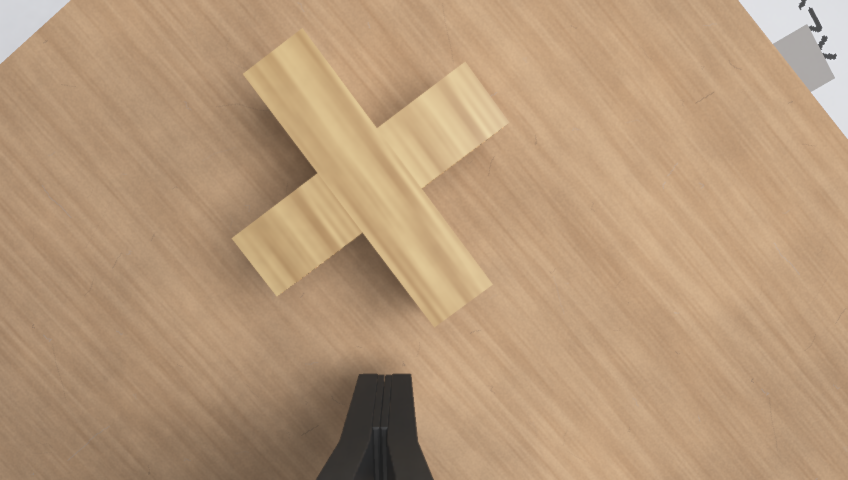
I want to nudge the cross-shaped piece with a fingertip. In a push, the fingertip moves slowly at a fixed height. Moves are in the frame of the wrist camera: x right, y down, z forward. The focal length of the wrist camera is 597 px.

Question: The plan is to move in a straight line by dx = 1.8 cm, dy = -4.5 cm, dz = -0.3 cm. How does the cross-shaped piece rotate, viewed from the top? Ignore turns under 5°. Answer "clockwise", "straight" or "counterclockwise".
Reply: counterclockwise

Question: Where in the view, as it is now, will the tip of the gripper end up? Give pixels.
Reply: [447, 251]

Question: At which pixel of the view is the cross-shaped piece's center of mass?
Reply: [374, 182]
